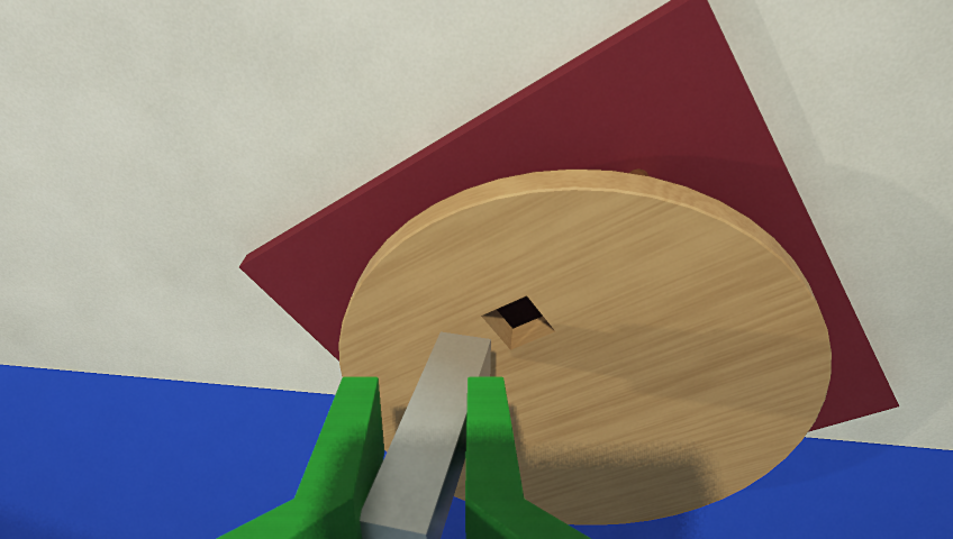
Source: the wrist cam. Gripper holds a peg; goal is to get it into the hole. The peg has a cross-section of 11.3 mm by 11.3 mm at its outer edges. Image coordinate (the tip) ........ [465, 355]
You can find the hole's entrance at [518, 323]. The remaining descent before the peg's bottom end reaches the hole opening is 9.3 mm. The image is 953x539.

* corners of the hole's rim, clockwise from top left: [480, 315], [526, 295], [555, 331], [510, 349]
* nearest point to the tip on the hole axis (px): [515, 352]
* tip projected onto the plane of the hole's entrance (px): [470, 327]
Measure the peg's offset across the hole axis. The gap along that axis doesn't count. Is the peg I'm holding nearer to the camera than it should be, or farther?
It's farther than it should be.
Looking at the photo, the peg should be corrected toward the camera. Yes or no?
Yes
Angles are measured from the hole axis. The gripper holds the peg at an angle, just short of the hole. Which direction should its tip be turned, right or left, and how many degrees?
Left, 7 degrees
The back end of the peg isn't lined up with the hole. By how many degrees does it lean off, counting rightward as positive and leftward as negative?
-7°
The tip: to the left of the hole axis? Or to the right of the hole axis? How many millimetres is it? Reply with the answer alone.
left, 10.7 mm
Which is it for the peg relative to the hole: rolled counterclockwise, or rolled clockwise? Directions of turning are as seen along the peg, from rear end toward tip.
clockwise
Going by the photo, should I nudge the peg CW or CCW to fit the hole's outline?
Nudge it 34° CCW.
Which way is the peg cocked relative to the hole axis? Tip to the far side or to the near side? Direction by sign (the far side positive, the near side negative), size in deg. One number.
5
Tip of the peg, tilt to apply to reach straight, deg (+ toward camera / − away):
5°
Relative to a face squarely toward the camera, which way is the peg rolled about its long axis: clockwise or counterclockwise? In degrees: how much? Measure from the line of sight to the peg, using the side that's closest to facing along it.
counterclockwise, 16 deg
